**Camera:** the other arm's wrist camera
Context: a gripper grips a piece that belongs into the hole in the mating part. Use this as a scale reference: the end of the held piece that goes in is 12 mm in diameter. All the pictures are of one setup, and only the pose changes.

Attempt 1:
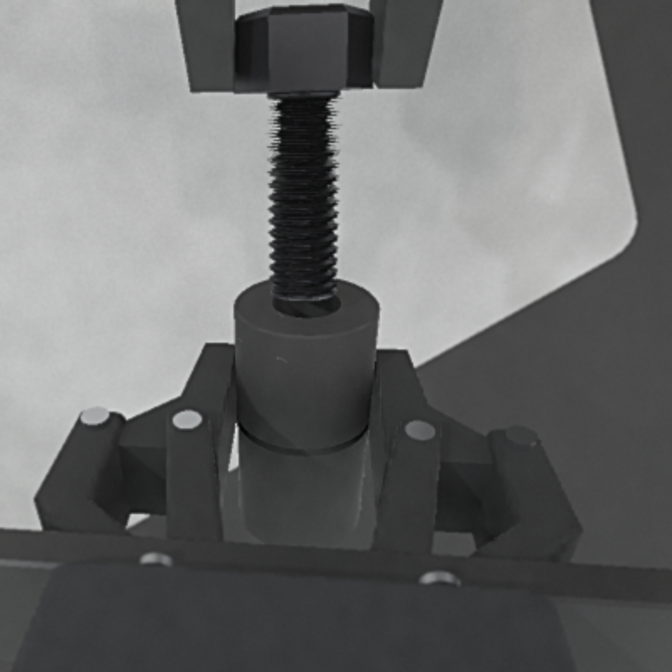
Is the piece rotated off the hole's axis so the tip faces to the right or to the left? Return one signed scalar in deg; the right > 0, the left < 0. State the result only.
2
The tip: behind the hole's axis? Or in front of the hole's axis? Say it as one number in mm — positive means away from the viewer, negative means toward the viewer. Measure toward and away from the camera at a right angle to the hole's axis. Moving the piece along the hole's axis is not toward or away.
-4
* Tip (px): (303, 293)
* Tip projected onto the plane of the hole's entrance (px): (302, 311)
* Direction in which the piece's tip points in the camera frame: [0.03, 0.92, 0.40]

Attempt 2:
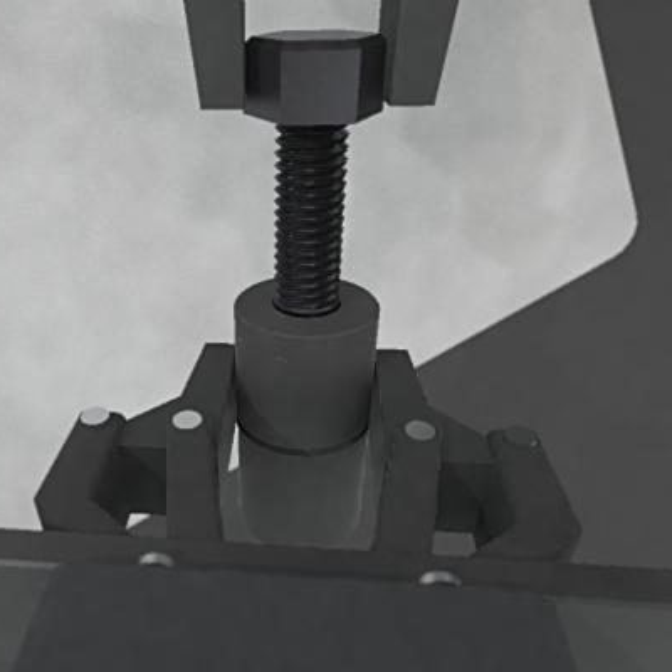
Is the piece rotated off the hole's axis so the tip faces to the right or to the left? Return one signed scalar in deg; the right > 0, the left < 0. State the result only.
0
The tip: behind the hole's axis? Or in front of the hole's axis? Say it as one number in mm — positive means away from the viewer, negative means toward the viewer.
0
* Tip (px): (306, 301)
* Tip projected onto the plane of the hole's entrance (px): (306, 302)
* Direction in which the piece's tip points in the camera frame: [0.02, 0.84, 0.54]

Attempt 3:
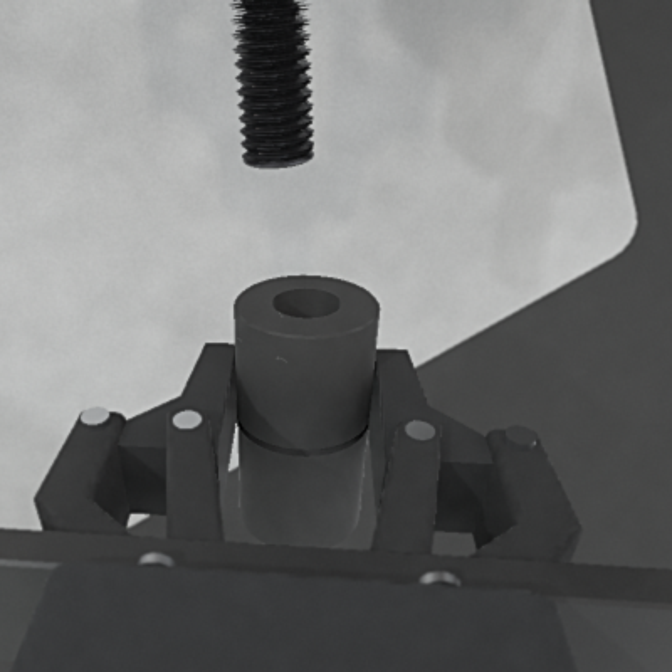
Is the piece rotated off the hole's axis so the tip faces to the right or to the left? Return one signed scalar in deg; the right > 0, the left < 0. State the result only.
4
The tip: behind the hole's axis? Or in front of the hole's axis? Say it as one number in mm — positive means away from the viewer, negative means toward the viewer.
1
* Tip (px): (278, 159)
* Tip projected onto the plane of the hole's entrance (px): (277, 300)
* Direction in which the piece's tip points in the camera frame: [0.09, 0.83, 0.55]

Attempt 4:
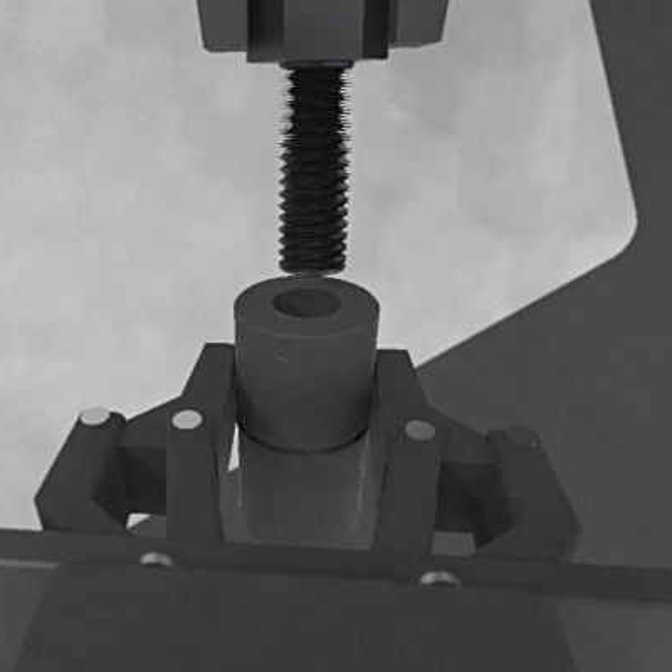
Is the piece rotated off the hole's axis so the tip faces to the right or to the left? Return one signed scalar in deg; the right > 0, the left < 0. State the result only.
1
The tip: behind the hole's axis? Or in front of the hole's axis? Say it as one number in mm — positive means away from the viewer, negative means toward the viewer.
-1
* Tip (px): (312, 268)
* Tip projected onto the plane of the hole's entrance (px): (310, 306)
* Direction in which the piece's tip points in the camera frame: [0.02, 0.91, 0.42]

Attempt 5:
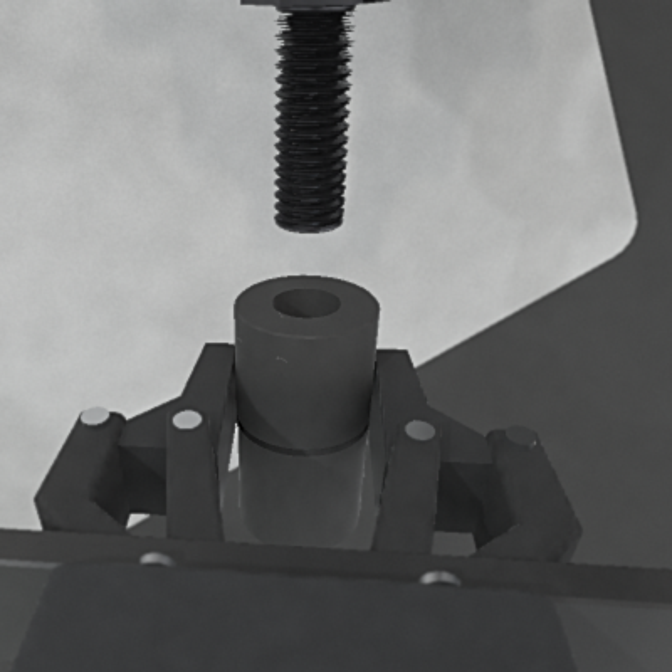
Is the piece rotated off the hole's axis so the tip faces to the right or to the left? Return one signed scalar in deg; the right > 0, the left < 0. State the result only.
0
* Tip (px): (308, 222)
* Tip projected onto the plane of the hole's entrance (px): (306, 302)
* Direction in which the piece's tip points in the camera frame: [0.02, 0.84, 0.54]

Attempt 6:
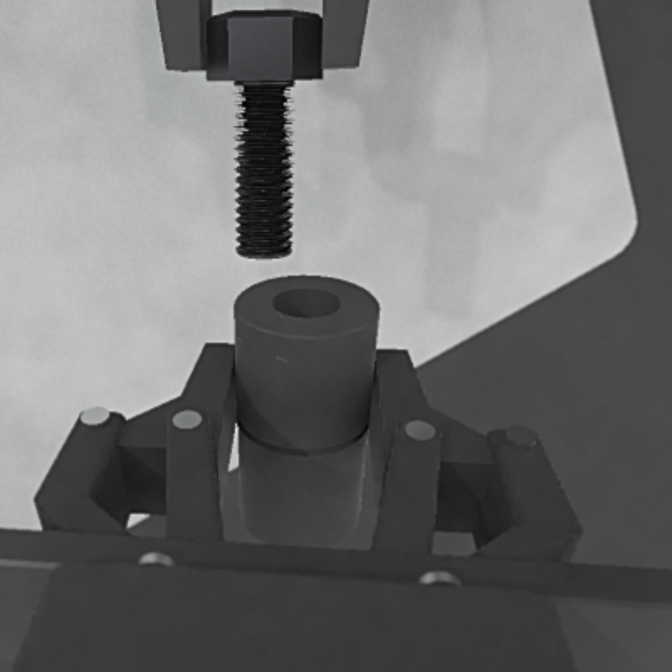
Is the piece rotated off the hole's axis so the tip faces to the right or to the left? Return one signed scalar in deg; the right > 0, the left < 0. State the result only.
0
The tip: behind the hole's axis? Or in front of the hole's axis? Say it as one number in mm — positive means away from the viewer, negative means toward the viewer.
20
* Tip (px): (264, 253)
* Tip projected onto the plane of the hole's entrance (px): (264, 261)
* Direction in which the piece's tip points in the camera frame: [0.01, 0.91, 0.42]
